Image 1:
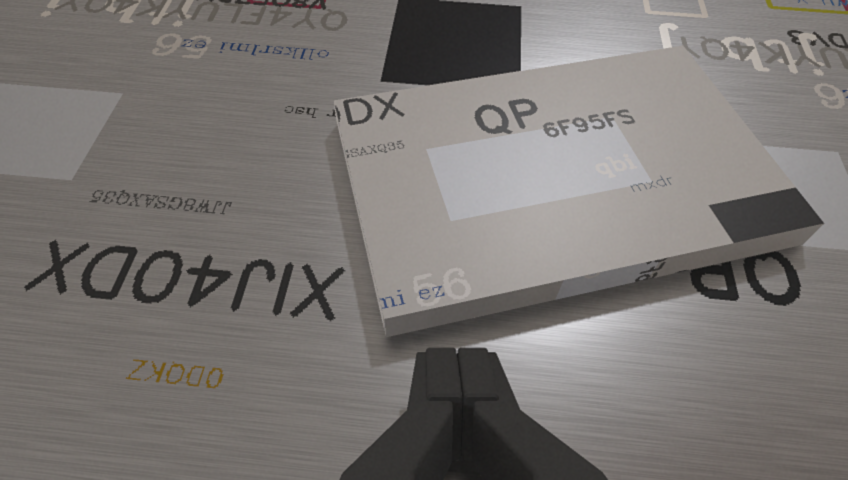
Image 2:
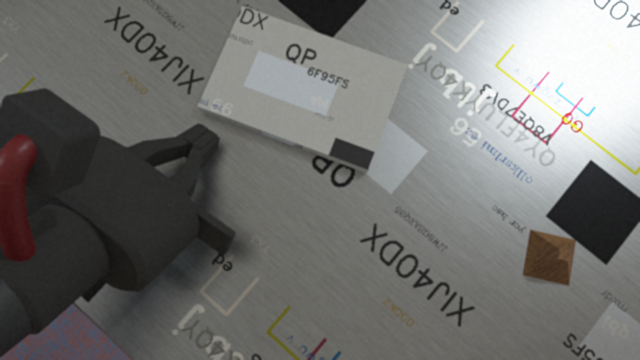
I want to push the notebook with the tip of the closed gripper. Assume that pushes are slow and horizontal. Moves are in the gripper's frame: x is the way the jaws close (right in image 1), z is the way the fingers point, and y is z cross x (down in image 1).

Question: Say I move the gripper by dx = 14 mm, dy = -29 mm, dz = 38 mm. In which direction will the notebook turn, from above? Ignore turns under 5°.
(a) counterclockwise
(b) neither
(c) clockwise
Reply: c
